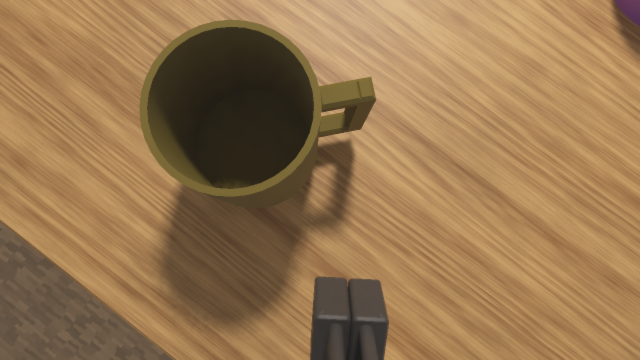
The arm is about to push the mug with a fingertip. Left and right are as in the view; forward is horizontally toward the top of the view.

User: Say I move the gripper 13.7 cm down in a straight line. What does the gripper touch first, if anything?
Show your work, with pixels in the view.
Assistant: Path of the gripper's tip: [344, 310] to [324, 267]
Height above the table: 19.5 cm to 5.8 cm
Nothing is in the way.
Answer: Nothing
